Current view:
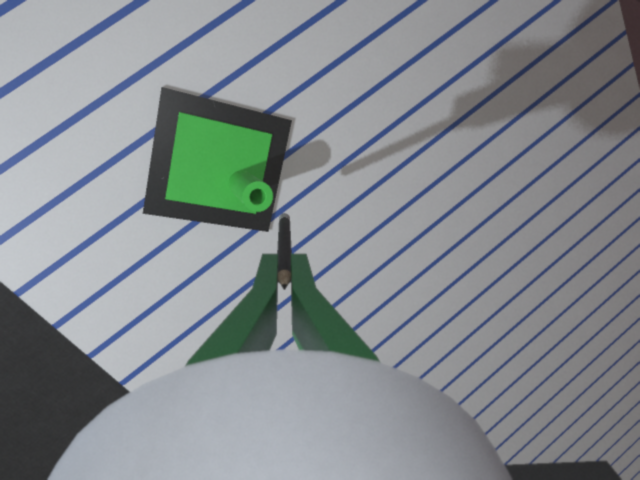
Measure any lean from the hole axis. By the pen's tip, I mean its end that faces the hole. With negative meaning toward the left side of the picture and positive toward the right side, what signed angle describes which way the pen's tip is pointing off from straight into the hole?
+16°

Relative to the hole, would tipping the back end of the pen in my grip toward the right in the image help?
Yes

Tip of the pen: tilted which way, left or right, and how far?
16° to the right

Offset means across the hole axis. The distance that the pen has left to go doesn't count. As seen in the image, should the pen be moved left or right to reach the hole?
Left

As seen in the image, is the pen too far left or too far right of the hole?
Too far right

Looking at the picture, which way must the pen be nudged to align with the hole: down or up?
Up
